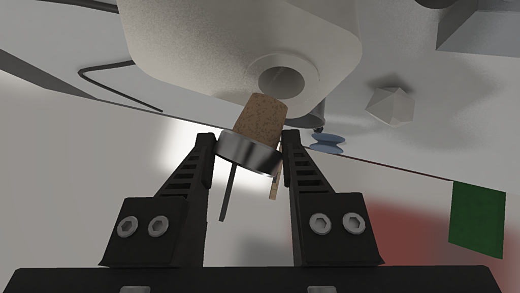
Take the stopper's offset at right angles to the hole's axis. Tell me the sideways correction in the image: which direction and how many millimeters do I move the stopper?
Right, 3.8 mm
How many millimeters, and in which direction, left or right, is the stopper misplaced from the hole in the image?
3.8 mm, left
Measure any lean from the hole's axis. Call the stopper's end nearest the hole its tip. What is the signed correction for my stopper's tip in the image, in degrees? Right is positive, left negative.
-16°
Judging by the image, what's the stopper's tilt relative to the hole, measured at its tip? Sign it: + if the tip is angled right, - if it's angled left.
16°
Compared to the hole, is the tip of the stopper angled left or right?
Right.
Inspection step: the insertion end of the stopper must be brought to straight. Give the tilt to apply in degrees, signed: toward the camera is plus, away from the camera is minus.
-23°
